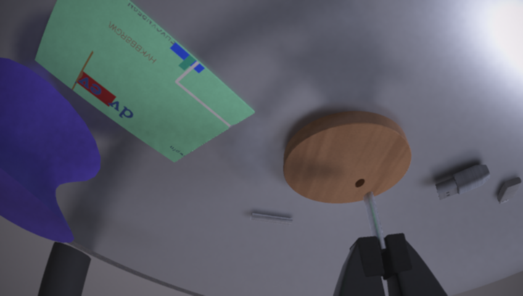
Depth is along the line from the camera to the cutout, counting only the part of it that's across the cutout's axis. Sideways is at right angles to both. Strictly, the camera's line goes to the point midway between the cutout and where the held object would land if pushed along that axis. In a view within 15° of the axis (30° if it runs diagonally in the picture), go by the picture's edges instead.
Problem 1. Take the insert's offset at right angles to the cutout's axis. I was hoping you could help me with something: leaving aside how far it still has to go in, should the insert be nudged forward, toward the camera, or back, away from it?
back
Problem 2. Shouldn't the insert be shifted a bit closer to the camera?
No
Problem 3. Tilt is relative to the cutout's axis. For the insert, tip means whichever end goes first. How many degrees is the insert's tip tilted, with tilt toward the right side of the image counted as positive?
-4°
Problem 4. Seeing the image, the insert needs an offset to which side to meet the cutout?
The left
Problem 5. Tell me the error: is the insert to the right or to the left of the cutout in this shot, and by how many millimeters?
To the right, 2.9 millimeters
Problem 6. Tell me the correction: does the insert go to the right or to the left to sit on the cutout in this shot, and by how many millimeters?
To the left, 2.9 millimeters
